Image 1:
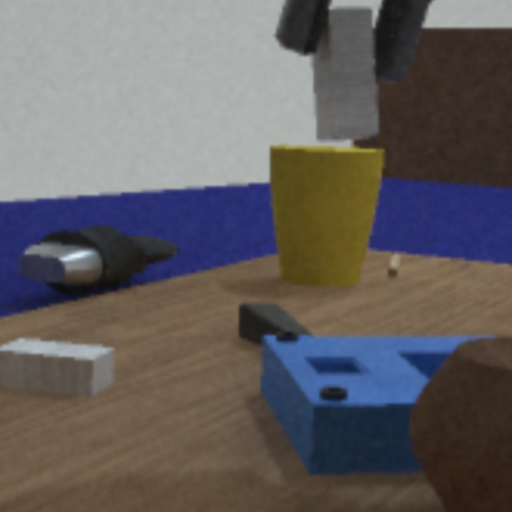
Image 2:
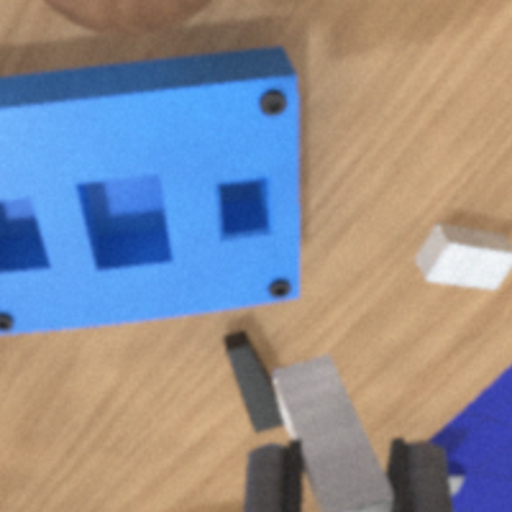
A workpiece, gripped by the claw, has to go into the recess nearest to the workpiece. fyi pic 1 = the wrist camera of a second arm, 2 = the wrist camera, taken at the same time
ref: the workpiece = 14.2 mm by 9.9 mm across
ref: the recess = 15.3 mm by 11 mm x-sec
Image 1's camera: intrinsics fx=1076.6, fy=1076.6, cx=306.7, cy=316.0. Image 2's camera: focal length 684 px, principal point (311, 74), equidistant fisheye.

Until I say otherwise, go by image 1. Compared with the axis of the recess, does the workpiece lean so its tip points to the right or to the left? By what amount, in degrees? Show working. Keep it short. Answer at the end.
Tip at (347, 138)
20 mm back along its center line: (341, 48)
If it were straight, that would be at (352, 47)
The difference has a component of 10.5 px to the left
At about 4.49 px/mm, that's 10.5 / 4.49 = 2.3 mm
Its back end leans asin(2.3 / 20) = 7° that way, so its tip points to the right
Answer: 7° right
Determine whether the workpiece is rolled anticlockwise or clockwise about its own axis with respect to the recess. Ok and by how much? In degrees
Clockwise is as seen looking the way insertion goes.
6° anticlockwise
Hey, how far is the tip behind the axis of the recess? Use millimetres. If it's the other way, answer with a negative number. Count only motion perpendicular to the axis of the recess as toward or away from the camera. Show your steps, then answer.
Image 1: tip at (347, 138), recess at (337, 365)
Image 2: tip at (303, 382), recess at (245, 209)
Let g be the gap along the axis, d the offset away from image 1's camera, and s the offset to the right in image 1
s ≈ -0.3 mm
In image 1 it looks 51.2 mm out along the axis: 0.97 g + 0.24 d = 51.2
In image 2 it looks 31.5 mm out along the axis: 0.63 g + 0.72 d - 0.29 s = 31.5
Solving: g = 53.6 mm, d = -3.3 mm
Answer: -3.3
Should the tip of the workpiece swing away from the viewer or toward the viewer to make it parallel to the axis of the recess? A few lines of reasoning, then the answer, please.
If it were straight, the workpiece would be seen about 88° from end-on
It's seen about 93° from end-on
Its back end leans 93 - 88 = 5° away from the viewer, so its tip points toward the viewer
Answer: away
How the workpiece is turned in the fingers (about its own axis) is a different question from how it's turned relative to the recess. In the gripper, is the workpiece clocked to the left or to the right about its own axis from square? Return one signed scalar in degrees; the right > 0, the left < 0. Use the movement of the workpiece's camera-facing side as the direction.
4
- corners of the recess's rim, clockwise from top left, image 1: (308, 357), (351, 357), (367, 373), (321, 373)
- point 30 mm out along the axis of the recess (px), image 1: (343, 240)
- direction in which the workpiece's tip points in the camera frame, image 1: [0.07, 0.99, 0.11]
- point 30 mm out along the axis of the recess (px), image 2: (270, 301)
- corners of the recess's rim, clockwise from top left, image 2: (219, 186), (267, 180), (269, 231), (224, 238)
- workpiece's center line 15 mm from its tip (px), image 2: (334, 455)
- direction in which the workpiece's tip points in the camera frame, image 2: [-0.33, -0.53, 0.78]
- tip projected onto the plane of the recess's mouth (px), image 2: (249, 199)
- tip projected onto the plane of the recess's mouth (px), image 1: (335, 368)
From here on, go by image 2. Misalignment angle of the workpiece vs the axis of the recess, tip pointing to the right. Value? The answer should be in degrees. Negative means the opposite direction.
-4
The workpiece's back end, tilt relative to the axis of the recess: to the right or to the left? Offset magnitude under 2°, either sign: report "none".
right
